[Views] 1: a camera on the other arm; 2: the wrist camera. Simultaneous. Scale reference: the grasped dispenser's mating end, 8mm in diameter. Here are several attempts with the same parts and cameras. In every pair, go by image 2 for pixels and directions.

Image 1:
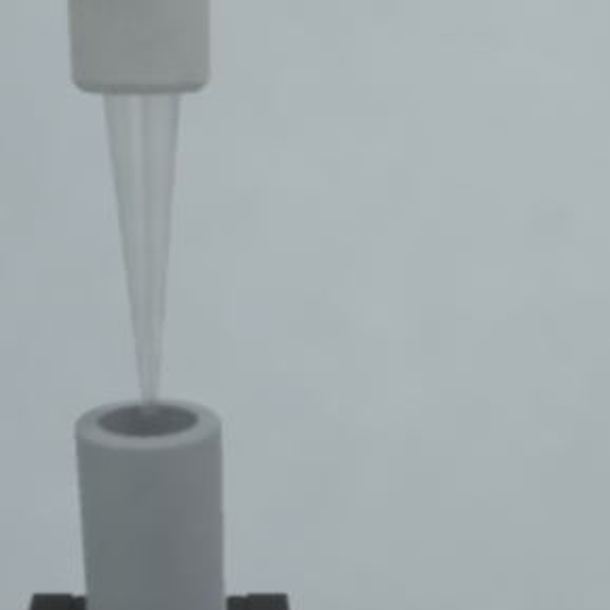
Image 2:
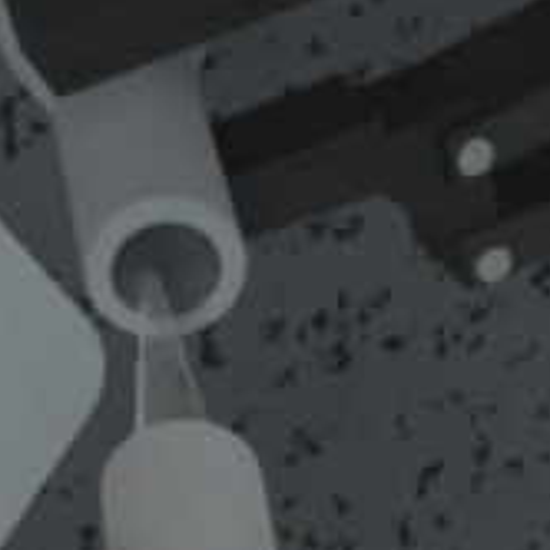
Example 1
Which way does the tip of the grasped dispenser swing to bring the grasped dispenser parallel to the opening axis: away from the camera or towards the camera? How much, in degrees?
0°
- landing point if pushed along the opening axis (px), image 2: x=148, y=274
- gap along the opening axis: 0.2 mm

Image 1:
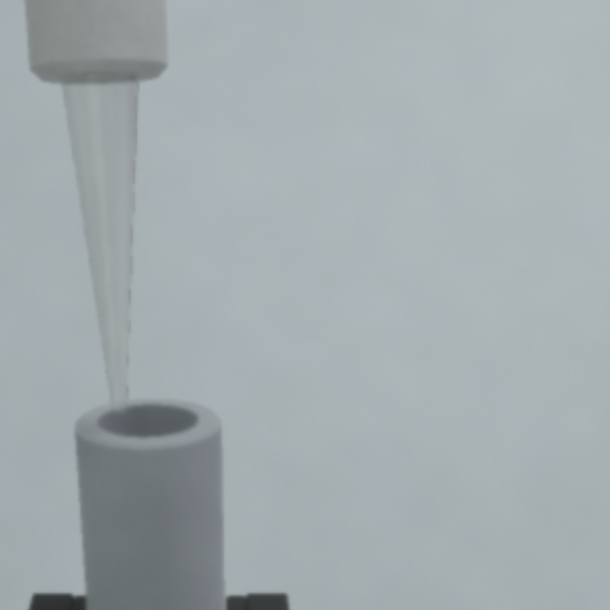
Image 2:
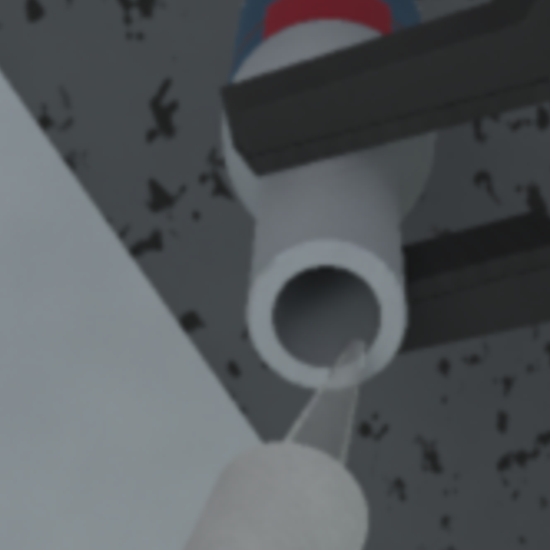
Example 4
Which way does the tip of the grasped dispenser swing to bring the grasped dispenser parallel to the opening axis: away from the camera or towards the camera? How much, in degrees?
4° away
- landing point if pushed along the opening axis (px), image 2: x=357, y=338
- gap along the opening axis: 2.0 mm
